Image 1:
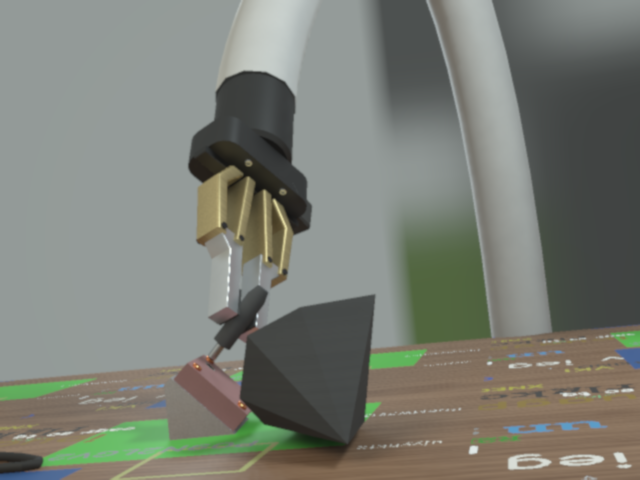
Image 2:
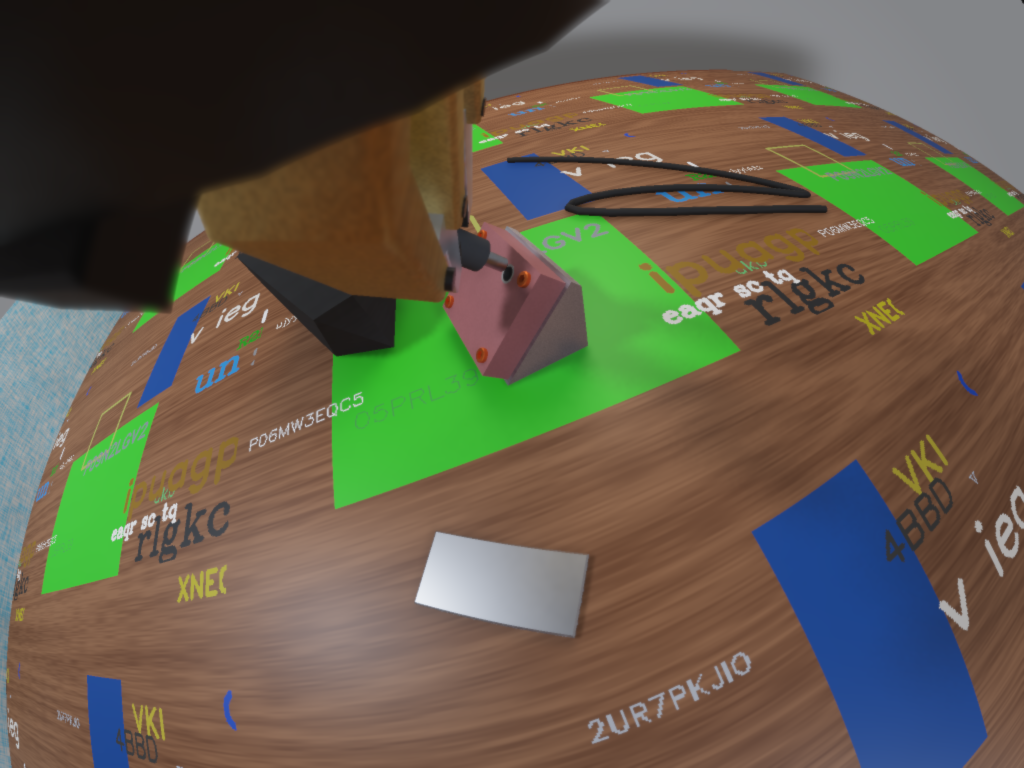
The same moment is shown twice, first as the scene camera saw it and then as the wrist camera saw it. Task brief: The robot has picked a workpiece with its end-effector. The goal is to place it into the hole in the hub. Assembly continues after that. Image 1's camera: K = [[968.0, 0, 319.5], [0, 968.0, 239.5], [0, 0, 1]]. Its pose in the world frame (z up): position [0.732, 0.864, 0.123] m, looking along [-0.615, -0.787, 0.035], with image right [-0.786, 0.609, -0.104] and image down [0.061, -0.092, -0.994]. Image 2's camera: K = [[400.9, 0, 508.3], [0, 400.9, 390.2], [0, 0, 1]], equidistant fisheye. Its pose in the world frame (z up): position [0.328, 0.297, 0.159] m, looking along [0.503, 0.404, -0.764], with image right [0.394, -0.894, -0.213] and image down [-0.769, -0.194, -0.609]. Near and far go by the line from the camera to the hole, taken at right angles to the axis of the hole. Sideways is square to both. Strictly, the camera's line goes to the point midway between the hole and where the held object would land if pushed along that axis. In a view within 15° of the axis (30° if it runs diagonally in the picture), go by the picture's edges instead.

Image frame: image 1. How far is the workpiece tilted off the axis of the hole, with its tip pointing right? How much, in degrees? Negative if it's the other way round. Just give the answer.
3
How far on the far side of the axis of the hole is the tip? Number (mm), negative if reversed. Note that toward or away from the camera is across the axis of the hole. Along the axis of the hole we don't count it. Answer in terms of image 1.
1.4
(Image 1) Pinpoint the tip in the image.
(210, 358)
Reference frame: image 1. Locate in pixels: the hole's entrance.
(210, 366)
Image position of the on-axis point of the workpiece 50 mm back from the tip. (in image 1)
(261, 291)
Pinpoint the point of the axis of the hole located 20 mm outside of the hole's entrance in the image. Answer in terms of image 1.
(231, 341)
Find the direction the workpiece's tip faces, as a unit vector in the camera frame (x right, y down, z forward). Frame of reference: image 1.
[-0.60, 0.80, 0.03]
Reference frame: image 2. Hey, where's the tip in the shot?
(504, 265)
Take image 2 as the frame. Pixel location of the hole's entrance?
(507, 273)
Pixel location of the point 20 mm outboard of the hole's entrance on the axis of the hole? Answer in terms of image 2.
(461, 258)
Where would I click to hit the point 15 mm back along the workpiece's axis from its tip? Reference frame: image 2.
(470, 251)
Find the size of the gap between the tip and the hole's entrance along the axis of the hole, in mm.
3.7 mm
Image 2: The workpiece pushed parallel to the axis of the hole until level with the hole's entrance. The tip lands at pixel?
(512, 268)
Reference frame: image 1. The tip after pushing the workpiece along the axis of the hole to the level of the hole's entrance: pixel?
(206, 363)
